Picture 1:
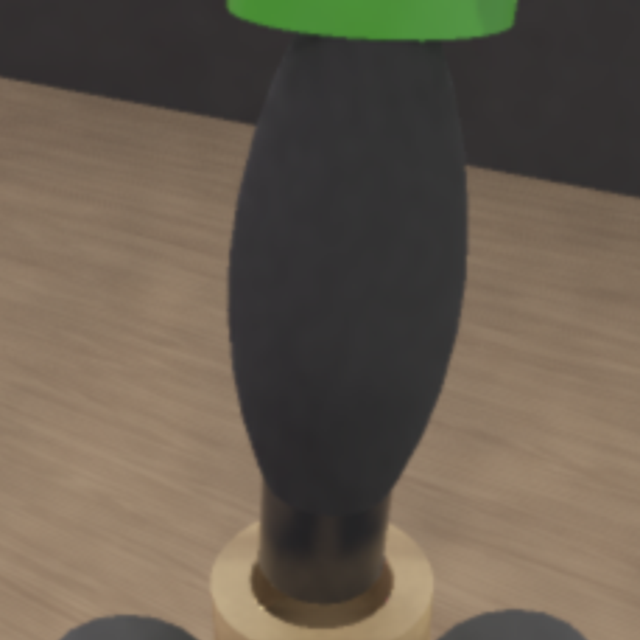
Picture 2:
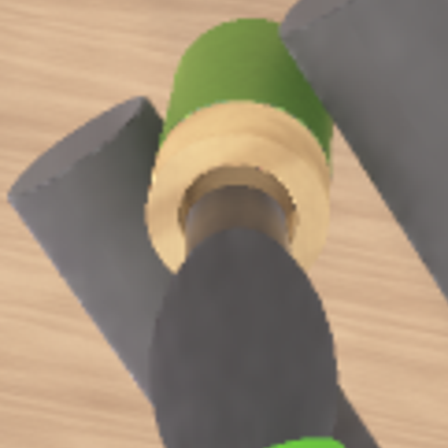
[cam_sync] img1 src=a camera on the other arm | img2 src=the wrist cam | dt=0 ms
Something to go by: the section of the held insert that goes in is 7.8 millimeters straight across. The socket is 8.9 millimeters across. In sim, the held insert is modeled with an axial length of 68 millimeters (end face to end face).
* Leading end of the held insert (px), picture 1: x=320, y=561
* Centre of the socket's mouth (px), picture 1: x=321, y=578
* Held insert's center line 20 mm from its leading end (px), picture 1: x=345, y=288
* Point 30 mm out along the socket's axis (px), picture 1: x=322, y=127
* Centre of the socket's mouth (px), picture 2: x=237, y=218
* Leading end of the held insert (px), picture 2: x=236, y=228
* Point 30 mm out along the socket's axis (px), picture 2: x=210, y=433
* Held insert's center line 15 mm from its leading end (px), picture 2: x=241, y=329
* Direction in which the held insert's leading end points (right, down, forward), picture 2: [-0.06, -0.52, 0.86]
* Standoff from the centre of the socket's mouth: 1.5 mm
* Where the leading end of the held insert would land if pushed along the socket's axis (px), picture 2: x=237, y=219
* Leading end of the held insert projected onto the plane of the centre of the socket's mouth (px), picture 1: x=320, y=579
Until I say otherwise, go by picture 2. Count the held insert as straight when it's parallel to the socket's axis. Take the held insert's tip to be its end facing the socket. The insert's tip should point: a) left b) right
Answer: b
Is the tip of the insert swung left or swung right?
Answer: It's swung left.
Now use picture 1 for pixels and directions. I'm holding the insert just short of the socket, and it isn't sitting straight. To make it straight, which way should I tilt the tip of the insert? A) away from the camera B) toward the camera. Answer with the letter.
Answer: B
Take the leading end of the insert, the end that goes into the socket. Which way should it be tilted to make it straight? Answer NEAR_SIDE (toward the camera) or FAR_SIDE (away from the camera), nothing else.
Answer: NEAR_SIDE
